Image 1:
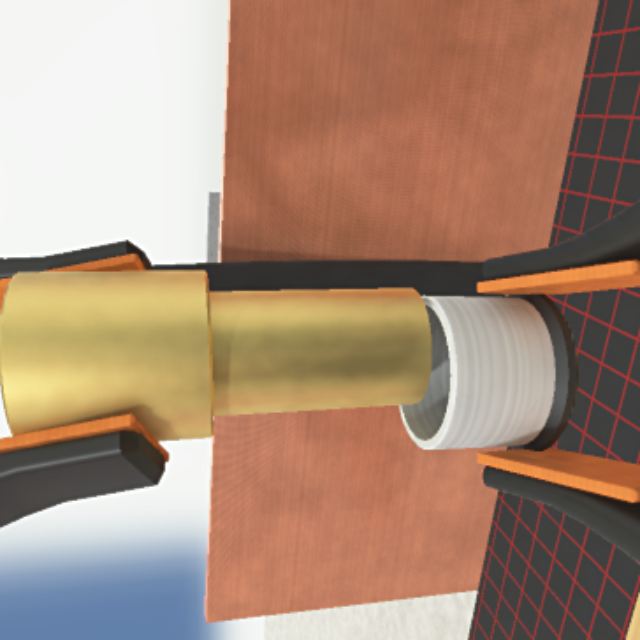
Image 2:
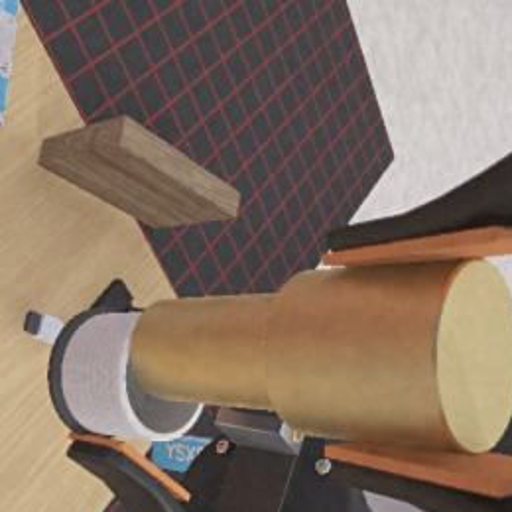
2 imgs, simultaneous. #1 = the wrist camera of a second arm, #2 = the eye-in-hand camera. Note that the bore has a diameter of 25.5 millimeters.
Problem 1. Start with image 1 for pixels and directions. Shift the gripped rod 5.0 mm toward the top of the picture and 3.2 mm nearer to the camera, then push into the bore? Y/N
No. That move goes the wrong way. Swing the gripped rod's back end 2° toward the top of the picture and 3° nearer to the camera, pivoting on its tip. Move the gripped rod 5.0 mm toward the bottom of the picture and 3.2 mm nearer to the camera. Then slide it straight in.
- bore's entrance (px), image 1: [421, 372]
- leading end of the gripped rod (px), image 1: [410, 346]
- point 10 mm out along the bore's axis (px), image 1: [370, 372]
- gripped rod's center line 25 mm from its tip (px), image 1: [282, 351]
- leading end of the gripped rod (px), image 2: [169, 349]
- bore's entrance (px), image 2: [167, 376]
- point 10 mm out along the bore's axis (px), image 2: [201, 377]
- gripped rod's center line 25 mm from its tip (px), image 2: [257, 351]
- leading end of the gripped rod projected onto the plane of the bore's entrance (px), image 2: [166, 349]
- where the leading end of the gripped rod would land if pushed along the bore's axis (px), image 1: [414, 346]
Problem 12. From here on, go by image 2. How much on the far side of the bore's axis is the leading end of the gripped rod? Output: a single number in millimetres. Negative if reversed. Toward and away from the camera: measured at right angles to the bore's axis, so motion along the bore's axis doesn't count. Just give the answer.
-0.5
